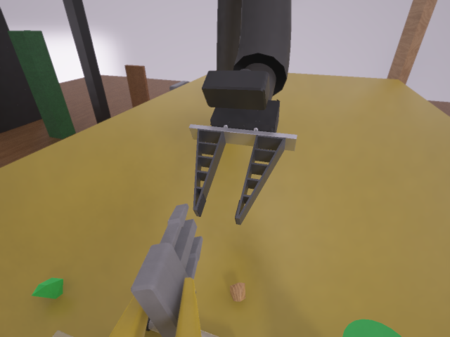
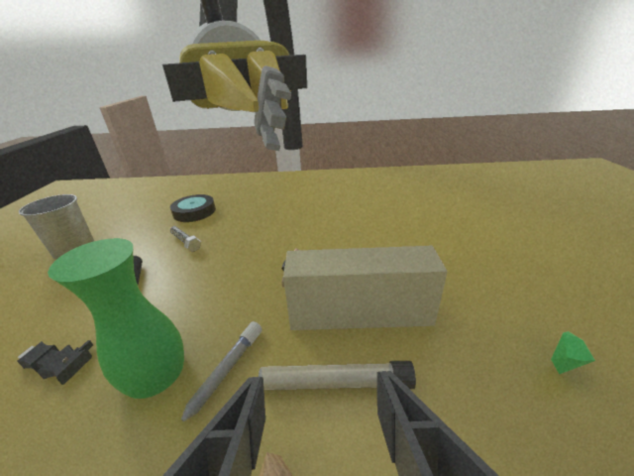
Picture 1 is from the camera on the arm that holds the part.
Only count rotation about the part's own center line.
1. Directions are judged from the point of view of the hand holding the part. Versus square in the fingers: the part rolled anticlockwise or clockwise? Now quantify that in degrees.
Anticlockwise, 17°
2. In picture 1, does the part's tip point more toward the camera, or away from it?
Away
